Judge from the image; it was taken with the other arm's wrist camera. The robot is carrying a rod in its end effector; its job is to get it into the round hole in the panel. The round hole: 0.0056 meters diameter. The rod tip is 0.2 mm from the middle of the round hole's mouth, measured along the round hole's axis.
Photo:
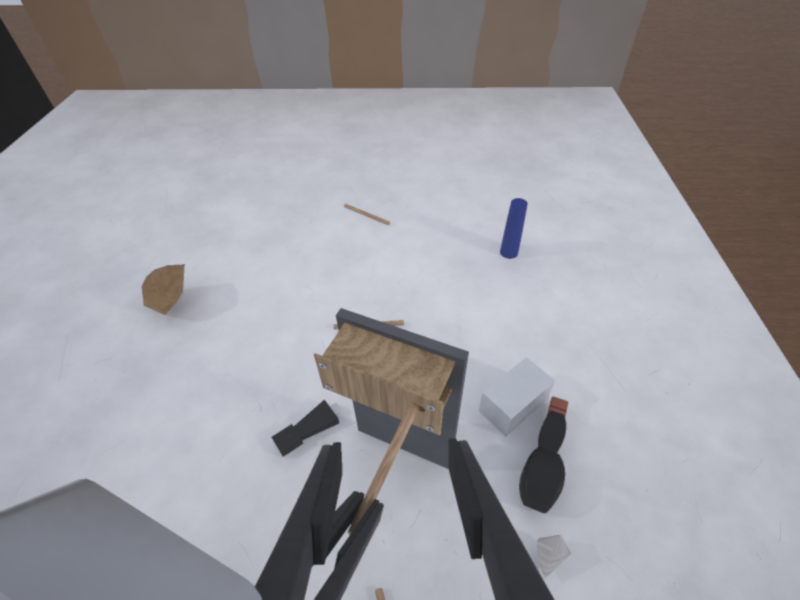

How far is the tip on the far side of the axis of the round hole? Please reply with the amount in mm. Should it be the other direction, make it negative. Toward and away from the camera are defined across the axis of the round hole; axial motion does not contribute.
-1
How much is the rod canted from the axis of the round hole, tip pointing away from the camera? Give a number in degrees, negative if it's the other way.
0
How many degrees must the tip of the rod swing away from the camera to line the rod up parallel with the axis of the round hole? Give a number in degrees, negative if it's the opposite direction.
0
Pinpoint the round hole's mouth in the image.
[420, 408]
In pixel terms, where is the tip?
[414, 405]
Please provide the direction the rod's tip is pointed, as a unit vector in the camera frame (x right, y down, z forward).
[0.41, -0.68, 0.60]
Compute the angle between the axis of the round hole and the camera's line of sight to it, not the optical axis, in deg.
63
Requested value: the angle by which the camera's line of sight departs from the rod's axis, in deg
63
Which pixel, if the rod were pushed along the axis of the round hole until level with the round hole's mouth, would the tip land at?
[414, 405]
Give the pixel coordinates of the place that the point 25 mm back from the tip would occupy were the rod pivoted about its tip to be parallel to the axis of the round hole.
[394, 448]
